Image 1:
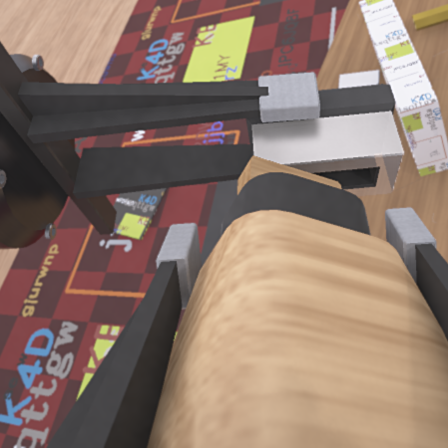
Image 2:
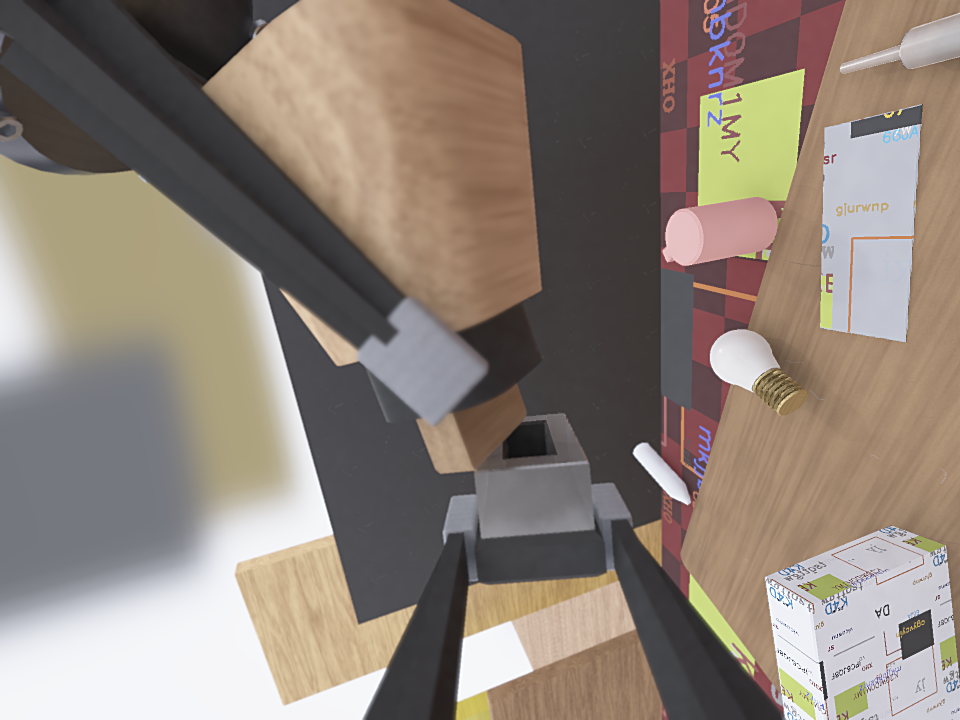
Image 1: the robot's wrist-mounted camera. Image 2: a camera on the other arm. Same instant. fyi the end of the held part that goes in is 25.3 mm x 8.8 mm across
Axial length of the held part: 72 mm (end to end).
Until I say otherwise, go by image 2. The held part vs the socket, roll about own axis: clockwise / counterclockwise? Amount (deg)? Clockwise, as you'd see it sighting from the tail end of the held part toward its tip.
clockwise, 28 degrees

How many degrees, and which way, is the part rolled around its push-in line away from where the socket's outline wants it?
28° clockwise.

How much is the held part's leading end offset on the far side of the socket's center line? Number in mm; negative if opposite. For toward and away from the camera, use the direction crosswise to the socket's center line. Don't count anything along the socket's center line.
-10.6

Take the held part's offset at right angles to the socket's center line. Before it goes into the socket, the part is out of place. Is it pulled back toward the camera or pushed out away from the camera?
Pulled back

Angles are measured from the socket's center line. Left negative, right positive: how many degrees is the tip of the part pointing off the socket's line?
13°

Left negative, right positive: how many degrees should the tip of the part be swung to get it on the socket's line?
-13°

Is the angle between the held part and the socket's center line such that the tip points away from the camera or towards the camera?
away

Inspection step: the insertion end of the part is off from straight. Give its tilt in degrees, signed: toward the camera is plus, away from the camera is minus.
-3°

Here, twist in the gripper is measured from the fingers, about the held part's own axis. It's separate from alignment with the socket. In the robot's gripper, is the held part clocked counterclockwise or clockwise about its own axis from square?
clockwise
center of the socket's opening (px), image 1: x=327, y=181
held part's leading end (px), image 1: x=289, y=178
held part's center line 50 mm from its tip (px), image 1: x=302, y=390
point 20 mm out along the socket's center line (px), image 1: x=340, y=252
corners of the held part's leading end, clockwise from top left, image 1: x=253, y=155, x=337, y=181, x=322, y=200, x=240, y=176
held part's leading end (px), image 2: x=486, y=443
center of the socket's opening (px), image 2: x=526, y=437
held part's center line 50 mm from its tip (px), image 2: x=402, y=213
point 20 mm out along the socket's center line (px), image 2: x=518, y=352
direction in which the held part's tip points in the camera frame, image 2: [0.33, 0.93, 0.15]
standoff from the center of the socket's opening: 2.8 mm
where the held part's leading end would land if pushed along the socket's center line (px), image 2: x=487, y=455
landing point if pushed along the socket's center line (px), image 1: x=288, y=169
